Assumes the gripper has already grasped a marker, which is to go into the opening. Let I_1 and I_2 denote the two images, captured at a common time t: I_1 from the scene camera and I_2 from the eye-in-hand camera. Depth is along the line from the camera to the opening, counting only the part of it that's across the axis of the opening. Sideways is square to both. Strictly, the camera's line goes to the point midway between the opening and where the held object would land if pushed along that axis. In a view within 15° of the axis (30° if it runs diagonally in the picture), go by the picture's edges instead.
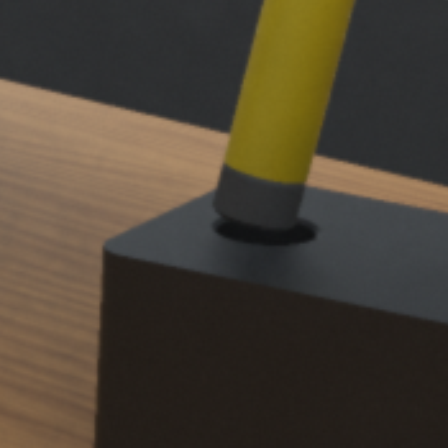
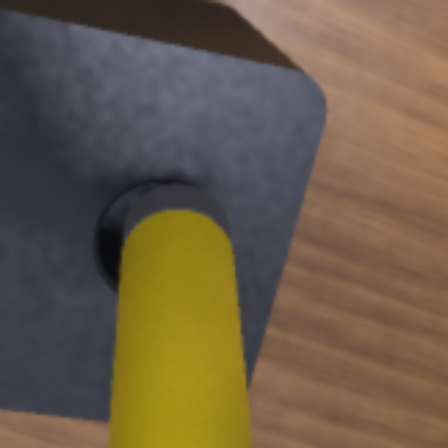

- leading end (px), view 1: (252, 218)
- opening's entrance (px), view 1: (266, 228)
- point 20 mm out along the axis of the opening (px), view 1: (273, 132)
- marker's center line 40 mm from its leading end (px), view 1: (303, 25)
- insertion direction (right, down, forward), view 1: [-0.11, 0.97, 0.24]
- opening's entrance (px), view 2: (160, 244)
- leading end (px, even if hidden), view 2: (177, 231)
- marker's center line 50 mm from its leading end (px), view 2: (179, 409)
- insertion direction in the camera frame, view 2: [-0.17, -0.48, 0.86]
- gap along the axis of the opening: 3 mm
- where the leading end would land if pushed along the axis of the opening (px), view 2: (174, 225)
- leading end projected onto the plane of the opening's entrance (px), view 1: (252, 231)

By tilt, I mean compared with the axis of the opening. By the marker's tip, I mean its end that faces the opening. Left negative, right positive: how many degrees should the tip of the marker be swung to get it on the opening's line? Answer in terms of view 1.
10.2°

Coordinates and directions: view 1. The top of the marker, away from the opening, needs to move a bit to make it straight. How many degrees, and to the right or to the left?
10.2° to the left

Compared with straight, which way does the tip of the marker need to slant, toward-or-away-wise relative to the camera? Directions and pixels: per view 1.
Away from the camera

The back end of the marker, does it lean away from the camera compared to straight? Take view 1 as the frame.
Yes

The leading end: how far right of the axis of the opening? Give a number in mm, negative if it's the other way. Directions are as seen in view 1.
-3

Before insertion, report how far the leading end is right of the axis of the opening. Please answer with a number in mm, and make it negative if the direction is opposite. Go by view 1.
-3

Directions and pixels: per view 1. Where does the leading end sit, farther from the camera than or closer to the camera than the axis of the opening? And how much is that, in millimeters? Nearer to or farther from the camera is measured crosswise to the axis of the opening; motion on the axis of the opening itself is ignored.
closer, 2 mm

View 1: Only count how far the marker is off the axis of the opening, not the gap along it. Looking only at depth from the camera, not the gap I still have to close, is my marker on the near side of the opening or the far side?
It's on the near side.

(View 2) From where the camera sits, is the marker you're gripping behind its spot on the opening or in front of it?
In front

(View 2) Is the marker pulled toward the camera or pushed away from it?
pulled
